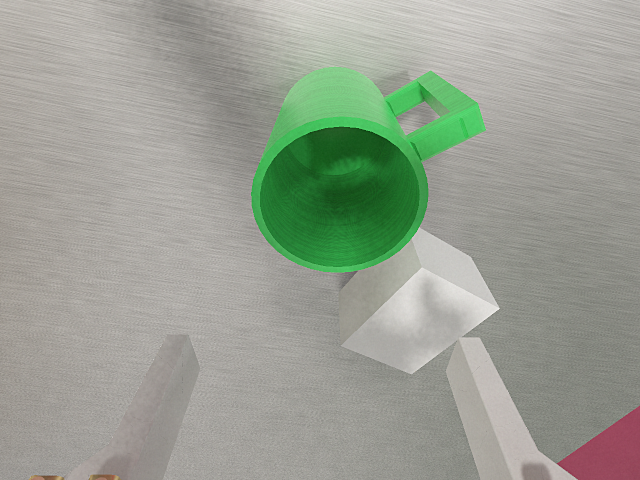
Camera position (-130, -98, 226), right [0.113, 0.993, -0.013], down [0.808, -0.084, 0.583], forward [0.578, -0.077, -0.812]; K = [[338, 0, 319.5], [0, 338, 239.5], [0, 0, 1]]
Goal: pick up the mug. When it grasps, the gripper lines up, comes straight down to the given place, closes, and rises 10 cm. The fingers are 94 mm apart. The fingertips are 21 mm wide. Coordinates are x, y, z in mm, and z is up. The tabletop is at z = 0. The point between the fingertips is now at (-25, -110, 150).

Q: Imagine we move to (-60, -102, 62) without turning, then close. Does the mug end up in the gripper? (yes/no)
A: yes

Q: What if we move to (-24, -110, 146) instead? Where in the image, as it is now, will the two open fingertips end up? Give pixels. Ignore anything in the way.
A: (198, 344) and (448, 347)

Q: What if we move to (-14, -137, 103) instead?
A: (179, 289) and (366, 290)
